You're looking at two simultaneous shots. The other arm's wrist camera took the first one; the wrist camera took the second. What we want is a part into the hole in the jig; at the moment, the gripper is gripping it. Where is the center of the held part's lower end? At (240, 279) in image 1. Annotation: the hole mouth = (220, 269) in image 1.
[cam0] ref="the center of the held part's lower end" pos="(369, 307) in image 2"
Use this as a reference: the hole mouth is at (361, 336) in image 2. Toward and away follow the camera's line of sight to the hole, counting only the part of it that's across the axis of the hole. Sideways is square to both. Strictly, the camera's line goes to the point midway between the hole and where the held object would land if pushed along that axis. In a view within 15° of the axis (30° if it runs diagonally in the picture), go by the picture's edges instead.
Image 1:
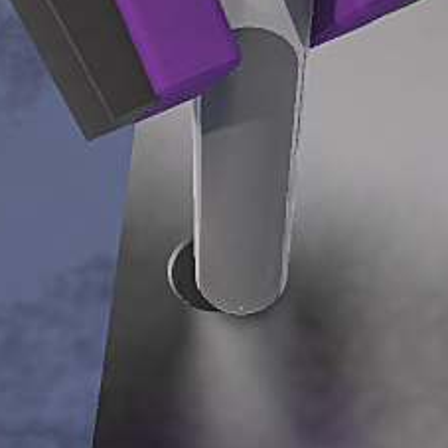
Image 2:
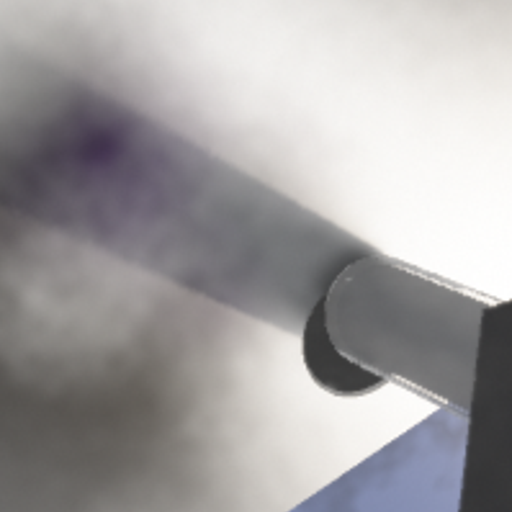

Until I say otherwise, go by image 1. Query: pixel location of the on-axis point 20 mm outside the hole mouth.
(213, 141)
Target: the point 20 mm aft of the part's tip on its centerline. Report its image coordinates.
(245, 158)
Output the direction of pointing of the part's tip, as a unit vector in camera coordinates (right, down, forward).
[0.03, 0.49, 0.87]
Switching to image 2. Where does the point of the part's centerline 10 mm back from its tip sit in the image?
(434, 337)
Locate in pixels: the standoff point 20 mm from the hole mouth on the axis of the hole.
(492, 419)
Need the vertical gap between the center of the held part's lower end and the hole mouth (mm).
0.4
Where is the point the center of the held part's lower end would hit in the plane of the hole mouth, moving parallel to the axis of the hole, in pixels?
(366, 306)
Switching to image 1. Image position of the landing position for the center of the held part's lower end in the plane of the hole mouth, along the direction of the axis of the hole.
(240, 281)
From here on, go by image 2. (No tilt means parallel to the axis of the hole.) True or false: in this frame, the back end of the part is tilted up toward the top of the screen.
True
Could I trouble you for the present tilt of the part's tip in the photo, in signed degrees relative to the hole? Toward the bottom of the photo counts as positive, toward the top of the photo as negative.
+4°
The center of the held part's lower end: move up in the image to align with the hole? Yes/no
No
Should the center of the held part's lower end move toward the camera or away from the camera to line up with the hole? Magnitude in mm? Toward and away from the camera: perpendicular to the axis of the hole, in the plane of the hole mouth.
1.2 mm away
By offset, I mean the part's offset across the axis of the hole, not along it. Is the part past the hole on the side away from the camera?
No
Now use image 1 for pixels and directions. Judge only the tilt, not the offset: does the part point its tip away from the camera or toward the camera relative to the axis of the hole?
Away
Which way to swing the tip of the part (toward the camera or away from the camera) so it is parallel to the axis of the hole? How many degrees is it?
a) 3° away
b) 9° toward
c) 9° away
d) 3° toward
d
